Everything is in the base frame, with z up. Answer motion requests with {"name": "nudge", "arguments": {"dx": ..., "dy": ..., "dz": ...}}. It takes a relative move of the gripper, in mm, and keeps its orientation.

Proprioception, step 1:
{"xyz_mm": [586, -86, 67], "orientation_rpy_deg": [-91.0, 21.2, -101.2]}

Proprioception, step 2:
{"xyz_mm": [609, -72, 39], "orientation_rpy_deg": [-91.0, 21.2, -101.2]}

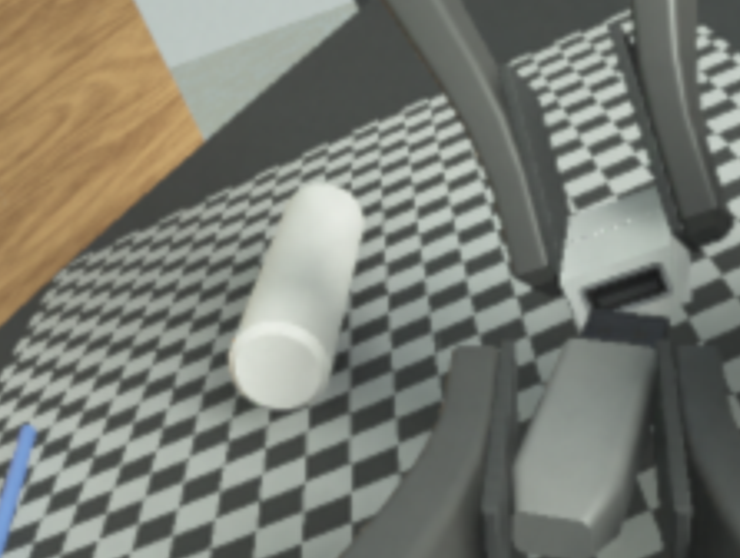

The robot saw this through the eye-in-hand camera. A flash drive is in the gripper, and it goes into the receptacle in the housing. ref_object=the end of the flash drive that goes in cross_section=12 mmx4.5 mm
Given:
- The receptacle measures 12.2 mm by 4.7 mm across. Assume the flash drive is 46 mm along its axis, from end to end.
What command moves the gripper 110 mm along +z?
{"name": "nudge", "arguments": {"dx": 0, "dy": 0, "dz": 110}}
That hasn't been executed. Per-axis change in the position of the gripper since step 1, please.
[23, 14, -28]
